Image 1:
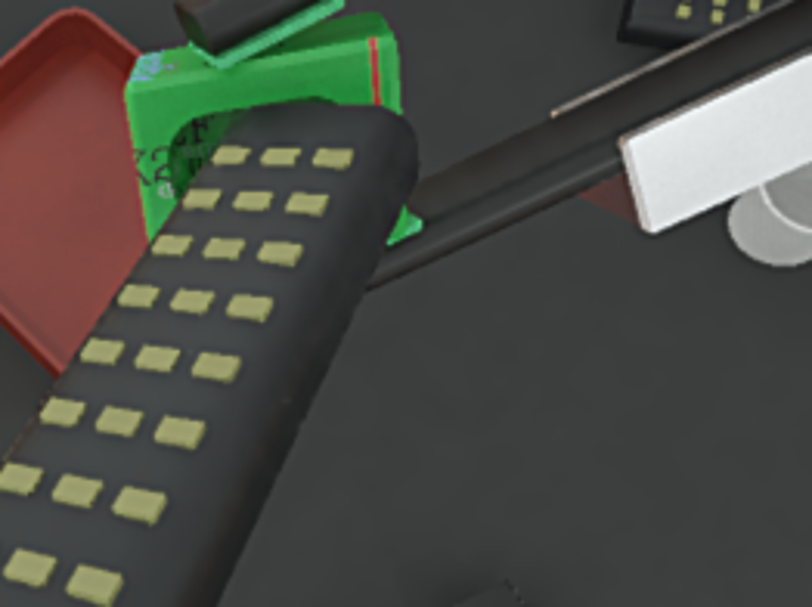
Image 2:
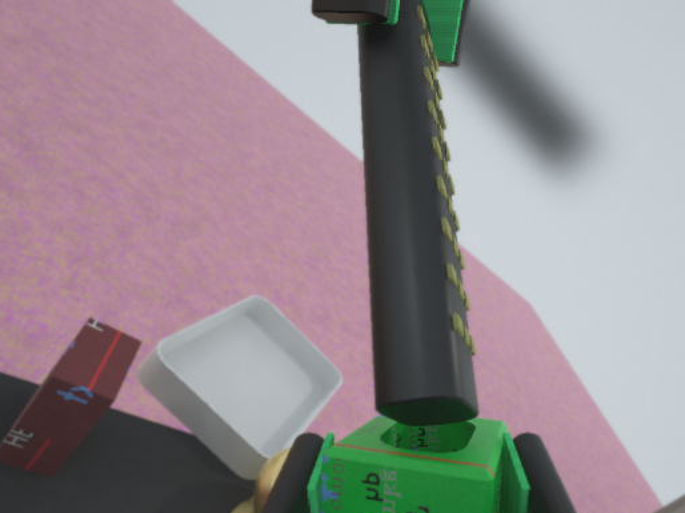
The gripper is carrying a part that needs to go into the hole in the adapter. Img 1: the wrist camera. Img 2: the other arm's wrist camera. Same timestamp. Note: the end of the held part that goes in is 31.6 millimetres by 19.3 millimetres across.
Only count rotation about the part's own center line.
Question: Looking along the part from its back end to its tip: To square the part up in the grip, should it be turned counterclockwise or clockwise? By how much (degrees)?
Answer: Clockwise, 19 degrees
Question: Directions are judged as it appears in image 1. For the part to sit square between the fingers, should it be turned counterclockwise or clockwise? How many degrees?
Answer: Clockwise, 19 degrees
